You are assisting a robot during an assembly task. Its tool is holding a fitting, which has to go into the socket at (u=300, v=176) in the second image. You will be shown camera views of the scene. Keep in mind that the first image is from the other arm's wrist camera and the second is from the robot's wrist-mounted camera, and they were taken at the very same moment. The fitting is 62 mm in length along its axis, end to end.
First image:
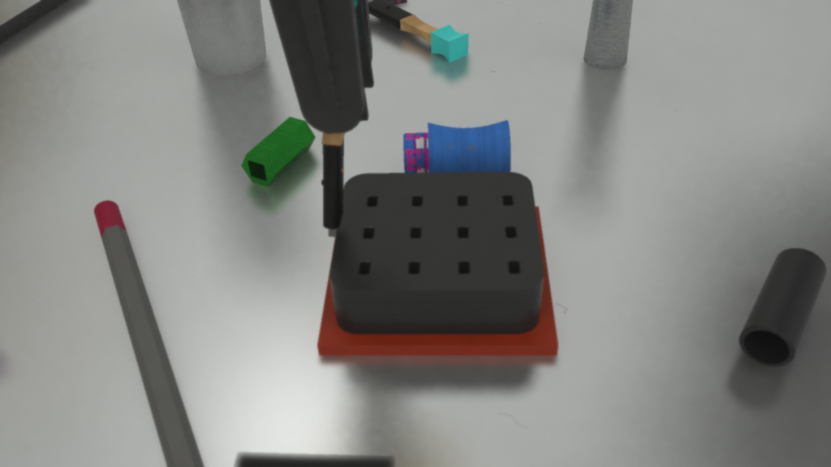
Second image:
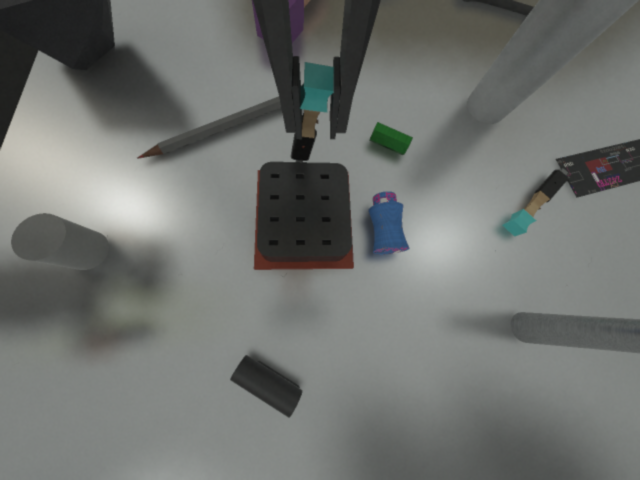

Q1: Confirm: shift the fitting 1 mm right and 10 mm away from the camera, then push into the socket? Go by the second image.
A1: No. That move goes the wrong way. Tilt the fitting's top 6° left and 5° away from the camera, pivoting on its tip. Shift the fitting 1 mm right and 10 mm toward the camera. Then slide it straight in.
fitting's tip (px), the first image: (333, 232)
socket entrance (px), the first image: (368, 232)
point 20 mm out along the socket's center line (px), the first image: (362, 172)
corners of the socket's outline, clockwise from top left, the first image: (364, 227), (374, 227), (372, 238), (362, 238)
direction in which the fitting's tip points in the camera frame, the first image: [-0.06, 0.83, 0.56]
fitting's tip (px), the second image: (299, 160)
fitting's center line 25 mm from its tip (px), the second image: (304, 136)
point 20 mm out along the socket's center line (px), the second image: (300, 155)
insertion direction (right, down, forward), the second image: [-0.08, 0.26, 0.96]
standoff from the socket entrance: 0 mm
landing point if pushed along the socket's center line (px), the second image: (299, 160)
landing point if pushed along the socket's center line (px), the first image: (333, 234)
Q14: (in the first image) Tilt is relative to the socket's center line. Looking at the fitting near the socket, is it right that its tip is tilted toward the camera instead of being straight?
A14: Yes
